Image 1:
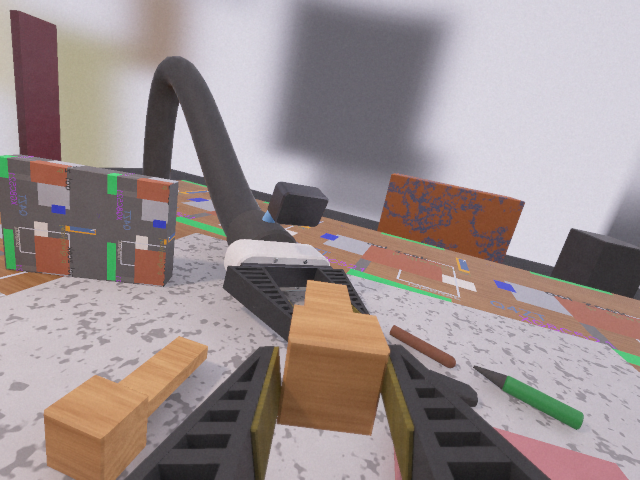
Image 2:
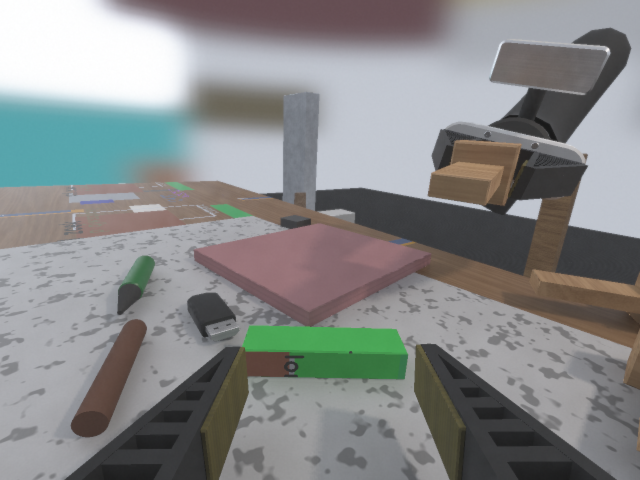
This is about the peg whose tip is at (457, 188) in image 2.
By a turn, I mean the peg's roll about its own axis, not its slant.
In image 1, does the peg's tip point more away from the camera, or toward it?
Away

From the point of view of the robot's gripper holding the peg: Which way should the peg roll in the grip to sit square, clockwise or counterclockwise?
Counterclockwise
